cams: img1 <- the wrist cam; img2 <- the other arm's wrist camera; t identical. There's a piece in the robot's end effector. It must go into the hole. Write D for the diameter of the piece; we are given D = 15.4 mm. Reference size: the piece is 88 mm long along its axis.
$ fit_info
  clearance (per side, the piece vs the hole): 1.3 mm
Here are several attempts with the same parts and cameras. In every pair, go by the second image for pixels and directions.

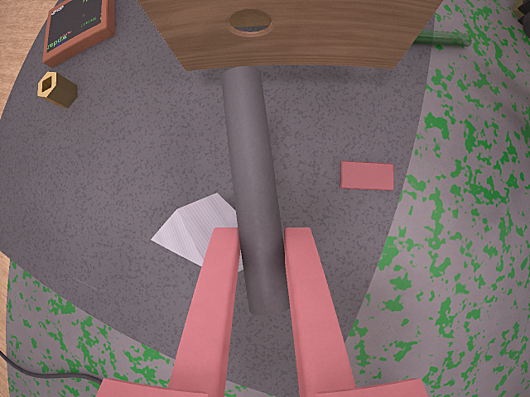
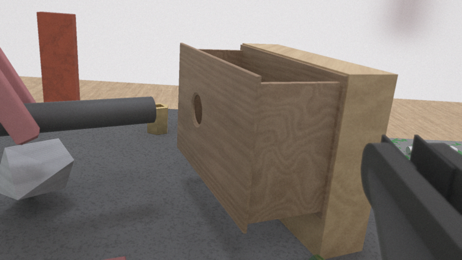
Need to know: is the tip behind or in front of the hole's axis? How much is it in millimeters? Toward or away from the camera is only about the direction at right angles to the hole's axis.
behind, 3.2 mm
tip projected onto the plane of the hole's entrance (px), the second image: (194, 108)

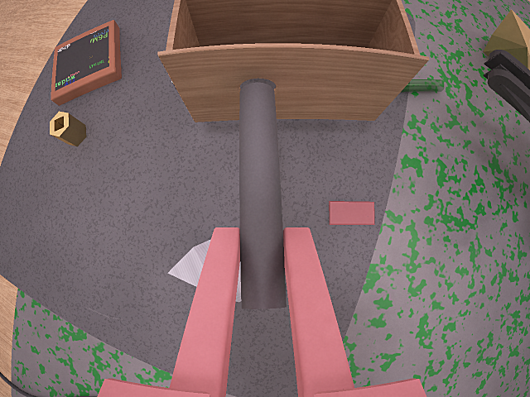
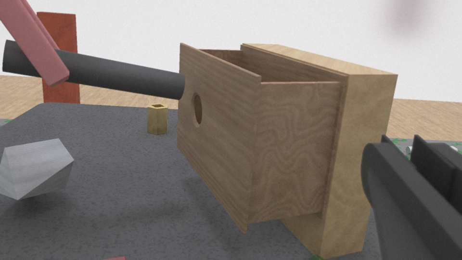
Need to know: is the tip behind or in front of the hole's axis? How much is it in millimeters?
in front, 3.1 mm
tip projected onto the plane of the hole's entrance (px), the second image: (197, 86)

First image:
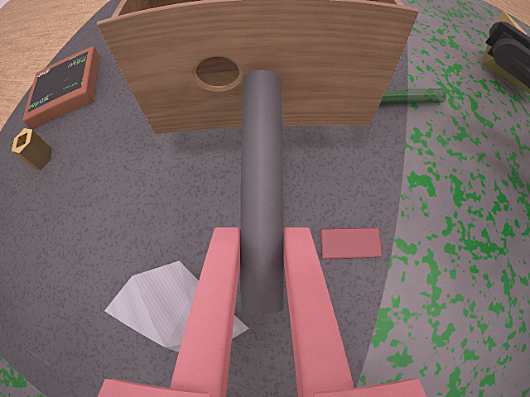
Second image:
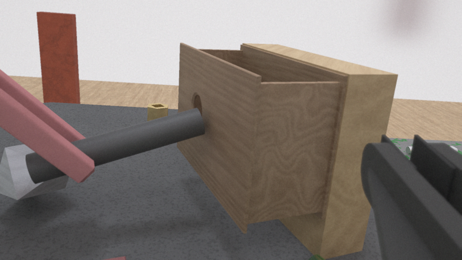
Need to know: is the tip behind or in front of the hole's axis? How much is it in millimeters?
in front, 17.0 mm
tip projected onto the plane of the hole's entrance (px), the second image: (206, 120)

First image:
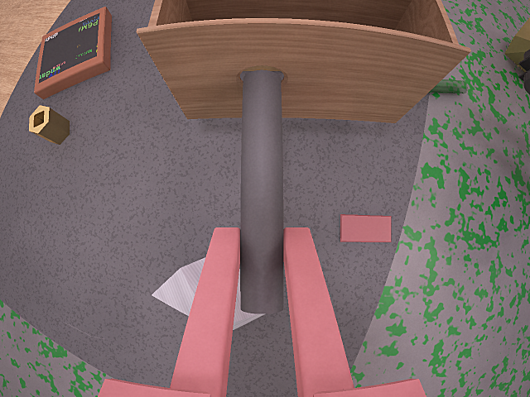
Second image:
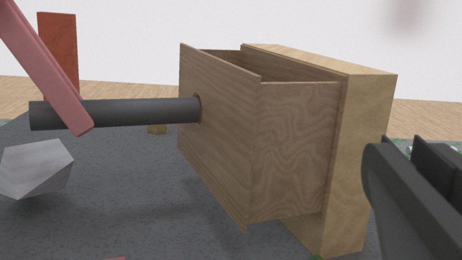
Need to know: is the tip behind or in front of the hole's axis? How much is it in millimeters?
0.0 mm
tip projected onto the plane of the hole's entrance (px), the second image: (196, 109)
